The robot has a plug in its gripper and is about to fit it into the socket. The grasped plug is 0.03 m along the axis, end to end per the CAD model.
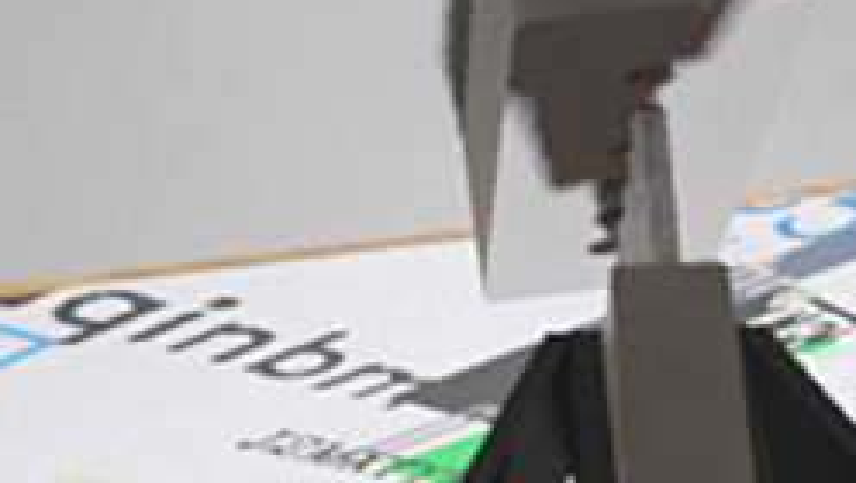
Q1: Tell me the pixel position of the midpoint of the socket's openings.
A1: [628, 169]
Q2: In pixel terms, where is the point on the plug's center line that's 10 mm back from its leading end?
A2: [651, 373]
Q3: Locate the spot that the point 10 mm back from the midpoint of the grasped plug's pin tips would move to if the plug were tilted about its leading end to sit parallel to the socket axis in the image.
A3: [670, 372]
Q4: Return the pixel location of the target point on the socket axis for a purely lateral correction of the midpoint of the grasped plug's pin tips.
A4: [635, 205]
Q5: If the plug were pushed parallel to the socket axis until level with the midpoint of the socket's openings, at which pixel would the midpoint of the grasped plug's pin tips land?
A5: [630, 169]
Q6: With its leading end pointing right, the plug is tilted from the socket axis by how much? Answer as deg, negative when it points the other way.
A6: +6.1
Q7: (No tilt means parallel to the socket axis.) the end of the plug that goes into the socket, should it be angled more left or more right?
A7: left
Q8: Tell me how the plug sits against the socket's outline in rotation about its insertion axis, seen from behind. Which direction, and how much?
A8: Counterclockwise, 3.2 degrees
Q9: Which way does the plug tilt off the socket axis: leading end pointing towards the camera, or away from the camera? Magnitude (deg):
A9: 0.9 degrees away
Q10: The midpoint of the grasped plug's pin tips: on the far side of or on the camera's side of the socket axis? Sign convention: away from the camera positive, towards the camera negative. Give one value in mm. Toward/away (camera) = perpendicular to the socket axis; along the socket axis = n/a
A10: 0
